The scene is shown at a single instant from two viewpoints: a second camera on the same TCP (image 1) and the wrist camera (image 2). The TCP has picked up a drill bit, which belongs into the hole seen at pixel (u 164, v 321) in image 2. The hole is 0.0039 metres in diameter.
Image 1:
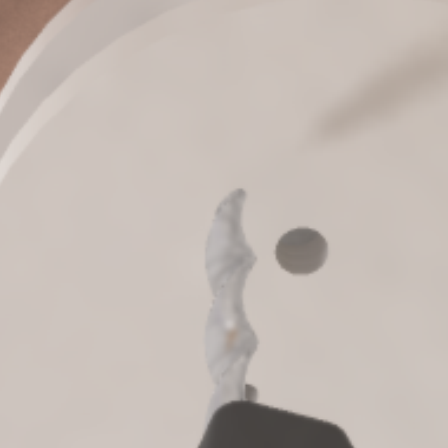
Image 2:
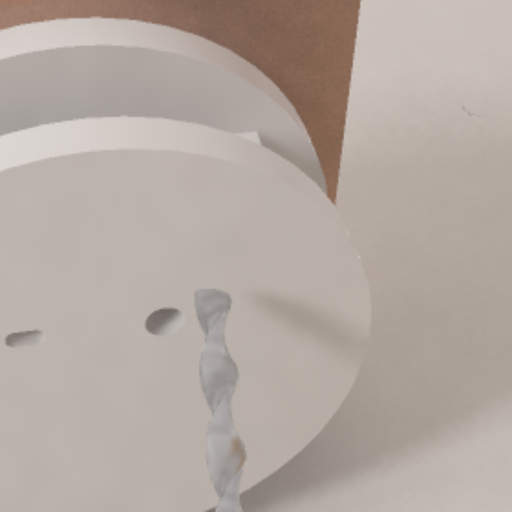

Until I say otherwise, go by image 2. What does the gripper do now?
Swing the drill bit's tail end 8.8° right, pivoting on its leading end. Shift the drill bit 5.1 mm left and 6.0 mm away from the camera. Then guide it straight in.
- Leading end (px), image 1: [230, 206]
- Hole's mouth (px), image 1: [301, 251]
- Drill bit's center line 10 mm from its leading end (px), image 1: [231, 296]
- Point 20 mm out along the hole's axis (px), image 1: [329, 401]
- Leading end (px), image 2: [212, 294]
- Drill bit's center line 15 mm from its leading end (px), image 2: [223, 422]
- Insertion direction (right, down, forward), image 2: [-0.16, -0.59, 0.79]
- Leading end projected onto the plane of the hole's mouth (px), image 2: [204, 266]
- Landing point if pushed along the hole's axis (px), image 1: [227, 183]

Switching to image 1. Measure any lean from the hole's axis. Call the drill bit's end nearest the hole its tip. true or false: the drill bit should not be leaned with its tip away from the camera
false
